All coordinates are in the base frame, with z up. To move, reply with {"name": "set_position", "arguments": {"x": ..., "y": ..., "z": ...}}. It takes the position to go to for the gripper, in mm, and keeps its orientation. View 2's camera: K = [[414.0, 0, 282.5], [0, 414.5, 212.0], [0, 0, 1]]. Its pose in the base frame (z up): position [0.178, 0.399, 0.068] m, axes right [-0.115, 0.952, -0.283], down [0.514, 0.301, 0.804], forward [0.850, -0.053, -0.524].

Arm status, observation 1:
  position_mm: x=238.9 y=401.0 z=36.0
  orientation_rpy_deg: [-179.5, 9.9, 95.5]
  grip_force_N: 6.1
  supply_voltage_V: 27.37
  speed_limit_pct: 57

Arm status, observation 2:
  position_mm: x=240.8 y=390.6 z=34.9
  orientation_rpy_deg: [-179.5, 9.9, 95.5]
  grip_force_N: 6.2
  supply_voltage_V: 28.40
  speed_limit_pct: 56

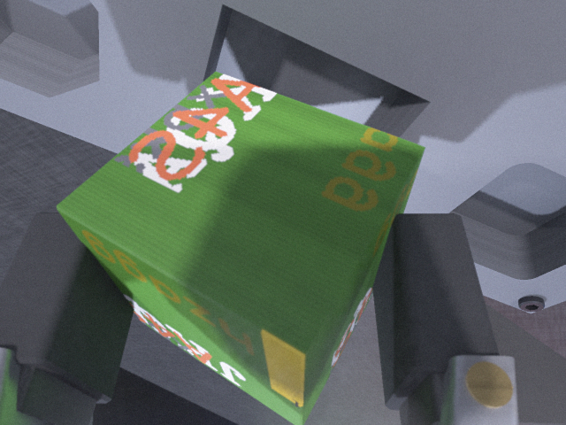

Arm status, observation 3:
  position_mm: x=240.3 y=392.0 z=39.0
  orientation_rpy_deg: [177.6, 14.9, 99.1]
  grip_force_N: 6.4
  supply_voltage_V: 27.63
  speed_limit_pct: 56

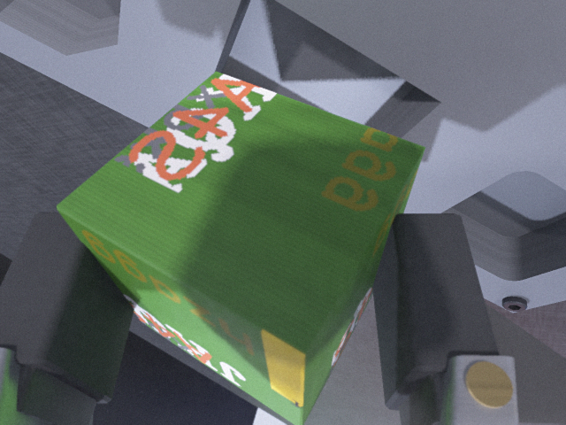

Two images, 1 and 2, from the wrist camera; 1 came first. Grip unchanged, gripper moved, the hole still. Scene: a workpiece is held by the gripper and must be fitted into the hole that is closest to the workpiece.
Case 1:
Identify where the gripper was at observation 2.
x=240.8 y=390.6 z=34.9
